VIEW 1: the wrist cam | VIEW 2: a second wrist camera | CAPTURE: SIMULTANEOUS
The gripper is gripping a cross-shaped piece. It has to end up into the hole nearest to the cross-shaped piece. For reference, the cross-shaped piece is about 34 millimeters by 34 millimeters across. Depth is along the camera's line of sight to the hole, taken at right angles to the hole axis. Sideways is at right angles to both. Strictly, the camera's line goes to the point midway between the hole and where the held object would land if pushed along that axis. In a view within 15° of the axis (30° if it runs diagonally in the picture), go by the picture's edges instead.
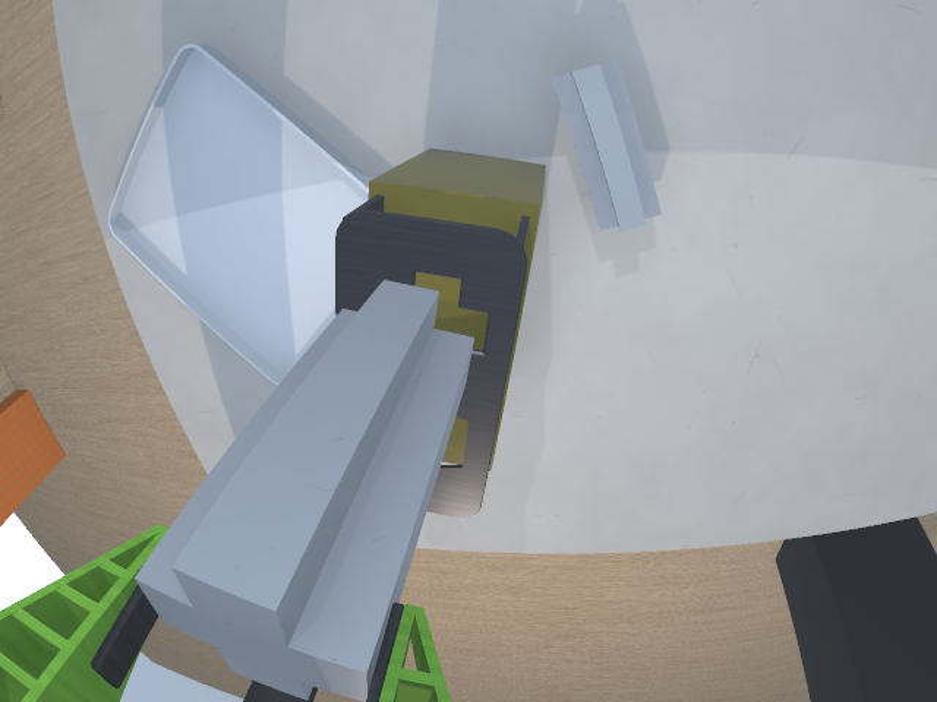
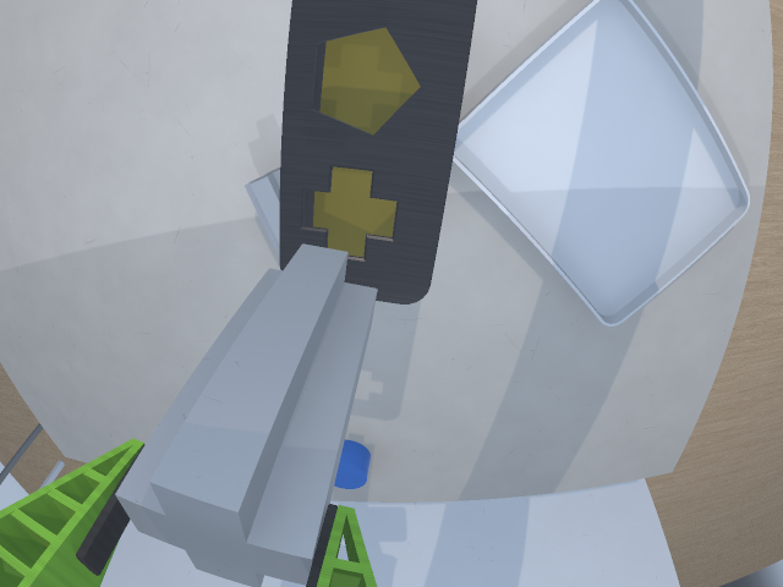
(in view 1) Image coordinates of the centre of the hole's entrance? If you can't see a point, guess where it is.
(433, 324)
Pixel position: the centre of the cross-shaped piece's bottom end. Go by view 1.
(404, 346)
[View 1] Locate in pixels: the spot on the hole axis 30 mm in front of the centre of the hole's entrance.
(409, 373)
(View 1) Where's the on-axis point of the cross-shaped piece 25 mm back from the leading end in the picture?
(372, 404)
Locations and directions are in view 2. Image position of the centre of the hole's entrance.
(347, 214)
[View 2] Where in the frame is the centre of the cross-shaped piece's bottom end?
(320, 297)
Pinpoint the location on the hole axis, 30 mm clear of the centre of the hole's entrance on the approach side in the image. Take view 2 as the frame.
(329, 245)
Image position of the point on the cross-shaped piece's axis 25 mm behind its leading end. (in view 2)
(298, 345)
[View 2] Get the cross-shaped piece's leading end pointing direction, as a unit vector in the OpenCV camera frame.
[0.09, -0.49, 0.87]
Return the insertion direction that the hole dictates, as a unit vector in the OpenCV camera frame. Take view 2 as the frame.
[0.09, -0.49, 0.87]
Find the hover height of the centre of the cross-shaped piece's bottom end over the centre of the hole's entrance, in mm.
39 mm
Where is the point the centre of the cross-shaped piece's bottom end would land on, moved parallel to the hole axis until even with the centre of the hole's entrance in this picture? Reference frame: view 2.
(344, 248)
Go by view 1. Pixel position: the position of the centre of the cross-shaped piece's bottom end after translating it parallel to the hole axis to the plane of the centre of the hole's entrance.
(437, 286)
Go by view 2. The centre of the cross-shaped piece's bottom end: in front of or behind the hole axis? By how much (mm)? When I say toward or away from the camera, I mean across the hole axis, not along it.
Behind, 13 mm
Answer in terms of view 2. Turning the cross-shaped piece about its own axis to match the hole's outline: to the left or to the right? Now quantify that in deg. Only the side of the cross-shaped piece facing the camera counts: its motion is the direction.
Left, 3°
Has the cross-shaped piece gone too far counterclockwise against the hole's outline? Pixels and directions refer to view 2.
No
